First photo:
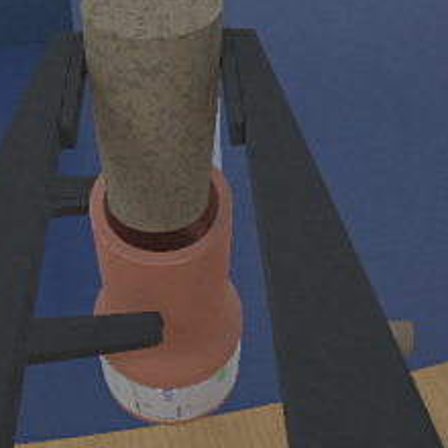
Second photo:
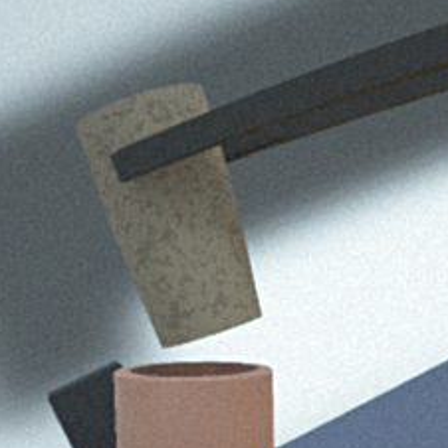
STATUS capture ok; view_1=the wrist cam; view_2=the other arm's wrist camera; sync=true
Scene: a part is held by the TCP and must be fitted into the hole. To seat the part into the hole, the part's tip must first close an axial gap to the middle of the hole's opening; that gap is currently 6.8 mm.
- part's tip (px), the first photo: (158, 198)
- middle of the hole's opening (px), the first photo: (160, 202)
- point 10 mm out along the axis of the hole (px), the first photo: (159, 174)
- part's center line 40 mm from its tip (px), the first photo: (152, 20)
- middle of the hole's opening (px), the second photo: (193, 368)
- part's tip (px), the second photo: (212, 331)
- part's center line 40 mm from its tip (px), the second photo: (145, 125)
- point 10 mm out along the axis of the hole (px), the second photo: (192, 314)
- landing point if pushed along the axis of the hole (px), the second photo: (213, 368)
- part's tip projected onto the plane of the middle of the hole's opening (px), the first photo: (159, 216)
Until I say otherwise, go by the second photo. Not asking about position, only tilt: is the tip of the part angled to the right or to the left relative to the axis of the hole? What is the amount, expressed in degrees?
right, 16.7°
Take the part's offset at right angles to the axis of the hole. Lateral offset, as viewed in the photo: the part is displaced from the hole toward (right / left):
Right
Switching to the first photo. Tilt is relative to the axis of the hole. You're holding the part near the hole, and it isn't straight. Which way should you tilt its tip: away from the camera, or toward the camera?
away
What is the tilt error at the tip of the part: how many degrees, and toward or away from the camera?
16.7° toward the camera
